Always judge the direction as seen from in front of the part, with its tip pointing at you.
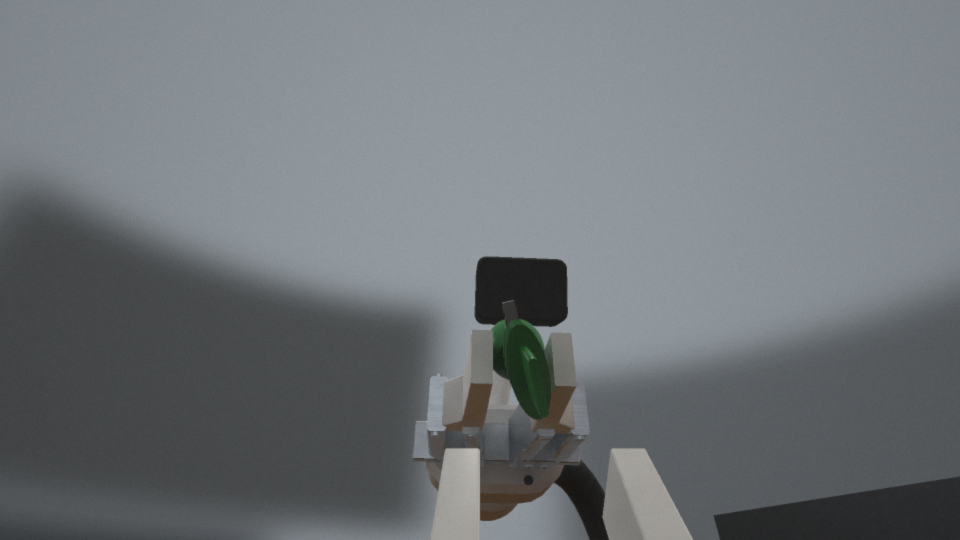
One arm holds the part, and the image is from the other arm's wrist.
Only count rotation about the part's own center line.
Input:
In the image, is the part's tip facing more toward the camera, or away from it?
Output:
toward

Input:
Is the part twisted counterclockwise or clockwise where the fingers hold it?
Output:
counterclockwise
